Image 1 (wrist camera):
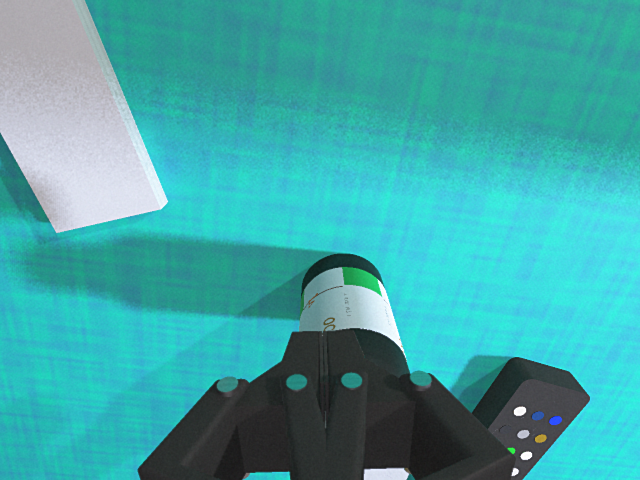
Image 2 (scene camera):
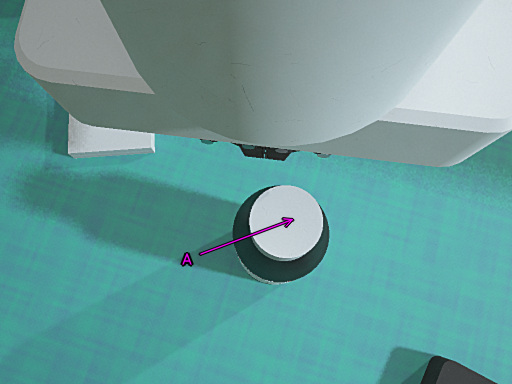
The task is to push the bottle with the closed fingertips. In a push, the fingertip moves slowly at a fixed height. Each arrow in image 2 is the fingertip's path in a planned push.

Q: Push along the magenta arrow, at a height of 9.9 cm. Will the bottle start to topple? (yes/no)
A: yes

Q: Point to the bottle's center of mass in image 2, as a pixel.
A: (277, 239)
